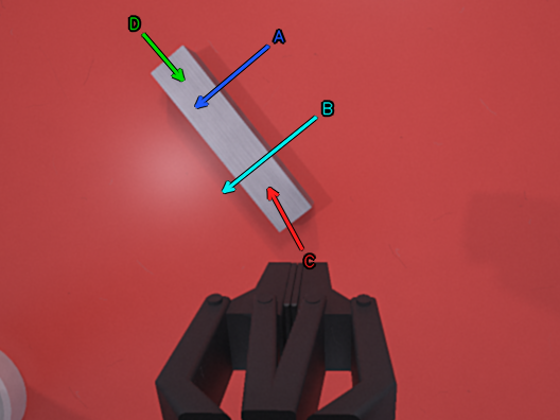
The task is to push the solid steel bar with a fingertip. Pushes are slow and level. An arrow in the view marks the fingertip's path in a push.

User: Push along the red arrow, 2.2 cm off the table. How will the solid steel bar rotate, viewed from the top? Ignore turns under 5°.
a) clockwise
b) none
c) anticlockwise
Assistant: b
